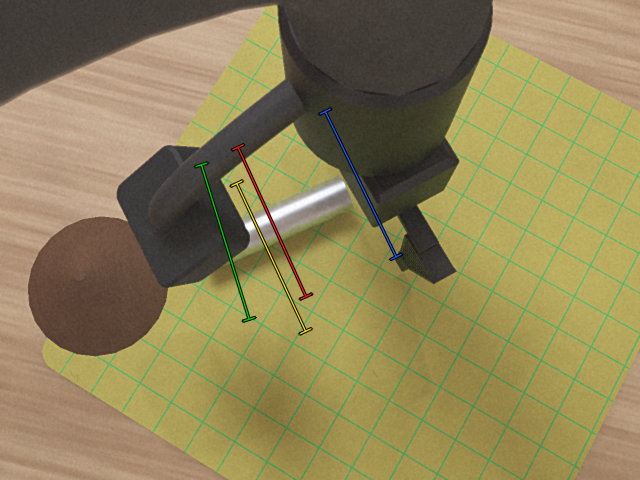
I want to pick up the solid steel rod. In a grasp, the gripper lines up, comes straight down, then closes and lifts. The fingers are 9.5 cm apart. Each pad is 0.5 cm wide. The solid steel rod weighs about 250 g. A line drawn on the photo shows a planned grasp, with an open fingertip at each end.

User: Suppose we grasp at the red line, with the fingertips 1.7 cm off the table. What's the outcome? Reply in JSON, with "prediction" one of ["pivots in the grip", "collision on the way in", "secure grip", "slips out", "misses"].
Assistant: {"prediction": "slips out"}
